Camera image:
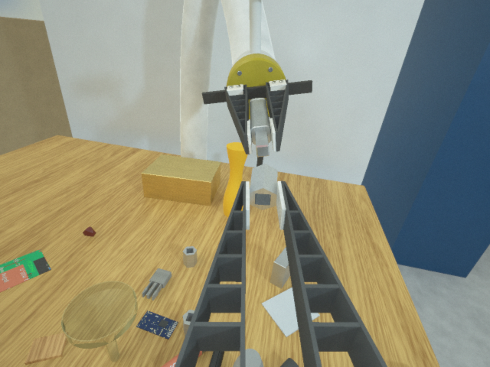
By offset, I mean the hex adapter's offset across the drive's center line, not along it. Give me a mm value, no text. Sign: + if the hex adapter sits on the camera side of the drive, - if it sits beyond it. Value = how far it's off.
-9
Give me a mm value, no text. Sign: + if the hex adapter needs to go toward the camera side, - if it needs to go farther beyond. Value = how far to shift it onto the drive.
9
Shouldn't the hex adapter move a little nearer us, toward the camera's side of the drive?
Yes
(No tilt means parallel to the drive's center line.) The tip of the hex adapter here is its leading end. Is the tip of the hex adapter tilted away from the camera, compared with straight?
No
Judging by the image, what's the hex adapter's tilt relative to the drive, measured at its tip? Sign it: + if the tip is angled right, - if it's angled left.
6°
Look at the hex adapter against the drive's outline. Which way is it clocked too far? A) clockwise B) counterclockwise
A
